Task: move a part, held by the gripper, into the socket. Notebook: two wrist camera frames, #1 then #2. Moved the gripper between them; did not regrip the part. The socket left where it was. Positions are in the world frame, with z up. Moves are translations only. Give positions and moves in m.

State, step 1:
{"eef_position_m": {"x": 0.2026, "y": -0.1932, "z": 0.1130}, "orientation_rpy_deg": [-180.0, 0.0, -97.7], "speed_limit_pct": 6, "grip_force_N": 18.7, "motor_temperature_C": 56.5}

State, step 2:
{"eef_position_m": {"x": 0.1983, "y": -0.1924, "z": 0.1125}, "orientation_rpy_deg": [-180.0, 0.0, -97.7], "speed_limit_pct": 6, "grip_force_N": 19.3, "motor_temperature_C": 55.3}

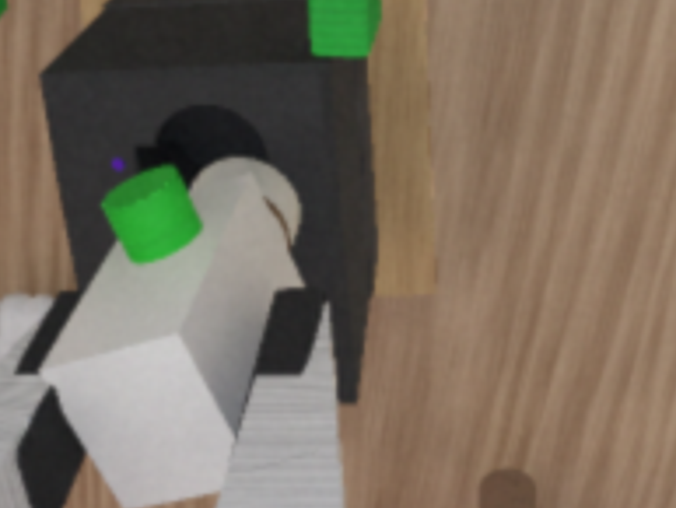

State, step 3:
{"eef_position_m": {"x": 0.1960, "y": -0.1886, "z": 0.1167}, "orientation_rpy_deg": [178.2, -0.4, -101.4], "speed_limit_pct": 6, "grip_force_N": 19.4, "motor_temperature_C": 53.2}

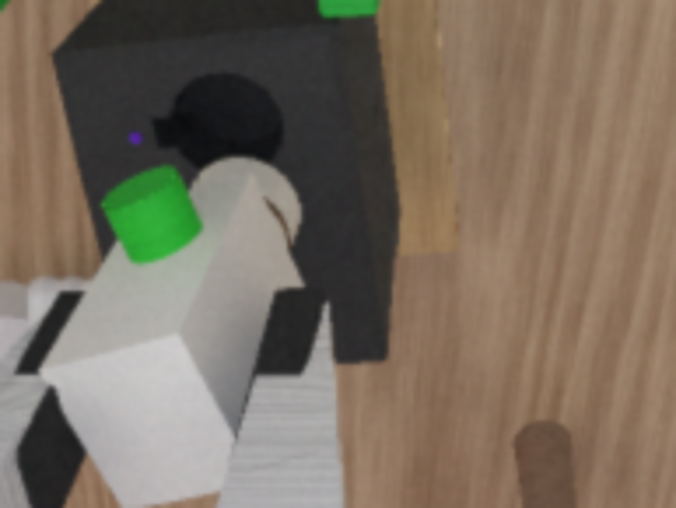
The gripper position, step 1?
{"x": 0.2026, "y": -0.1932, "z": 0.1130}

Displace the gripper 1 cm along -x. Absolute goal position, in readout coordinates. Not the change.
{"x": 0.1860, "y": -0.1886, "z": 0.1167}

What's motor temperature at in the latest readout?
53.2 C
